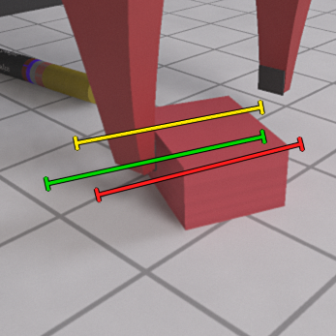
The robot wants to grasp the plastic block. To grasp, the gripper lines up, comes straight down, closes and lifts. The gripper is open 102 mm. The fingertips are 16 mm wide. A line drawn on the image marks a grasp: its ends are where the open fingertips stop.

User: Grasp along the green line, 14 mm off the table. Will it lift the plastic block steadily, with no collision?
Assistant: Yes.
